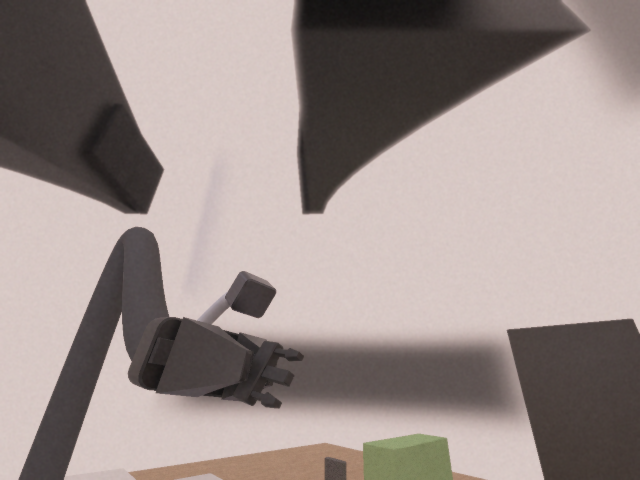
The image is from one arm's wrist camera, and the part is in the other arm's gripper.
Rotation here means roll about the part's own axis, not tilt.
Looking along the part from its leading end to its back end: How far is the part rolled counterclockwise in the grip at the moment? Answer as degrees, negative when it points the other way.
-20

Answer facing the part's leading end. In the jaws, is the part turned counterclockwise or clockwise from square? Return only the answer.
clockwise

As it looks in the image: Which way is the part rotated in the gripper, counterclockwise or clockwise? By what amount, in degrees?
20° clockwise
